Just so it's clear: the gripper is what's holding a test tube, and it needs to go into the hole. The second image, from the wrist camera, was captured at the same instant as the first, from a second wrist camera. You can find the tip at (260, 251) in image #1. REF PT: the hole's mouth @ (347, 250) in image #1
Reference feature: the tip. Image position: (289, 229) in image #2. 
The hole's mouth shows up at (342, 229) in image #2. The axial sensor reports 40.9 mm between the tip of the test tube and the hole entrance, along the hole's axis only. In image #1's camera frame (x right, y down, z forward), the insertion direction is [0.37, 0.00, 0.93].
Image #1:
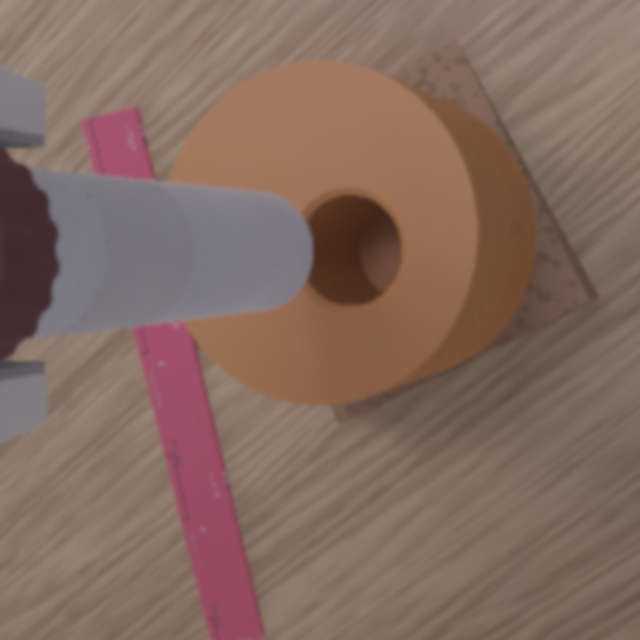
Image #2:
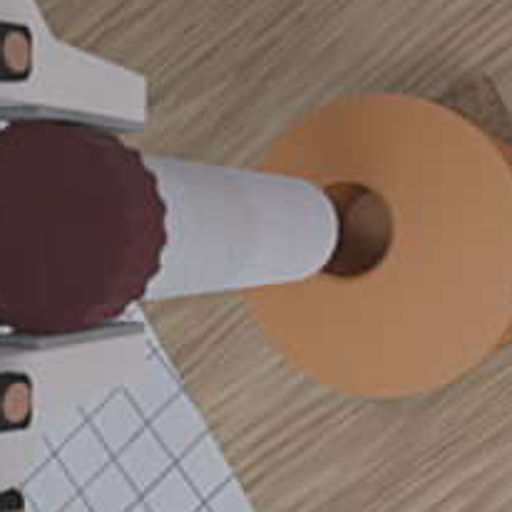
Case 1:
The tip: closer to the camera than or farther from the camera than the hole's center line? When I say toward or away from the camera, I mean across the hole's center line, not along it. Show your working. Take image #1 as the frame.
Image #1: tip at (260, 251), hole at (347, 250)
Image #2: tip at (289, 229), hole at (342, 229)
Let g be the gap along the axis, d the offset away from image #1's camera, and s the offset downward in image #1
s ≈ 0.0 mm
In image #1 it looks 16.6 mm out along the axis: 0.38 g + 0.93 d = 16.6
In image #2 it looks 11.7 mm out along the axis: 0.31 g - 0.95 d + 0.01 s = 11.7
Solving: g = 41.0 mm, d = 1.1 mm
So: Farther
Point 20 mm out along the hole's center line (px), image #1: (310, 250)
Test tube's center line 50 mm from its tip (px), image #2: (181, 228)
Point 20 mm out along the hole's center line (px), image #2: (316, 229)
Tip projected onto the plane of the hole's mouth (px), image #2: (347, 229)
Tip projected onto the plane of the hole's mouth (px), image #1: (342, 250)
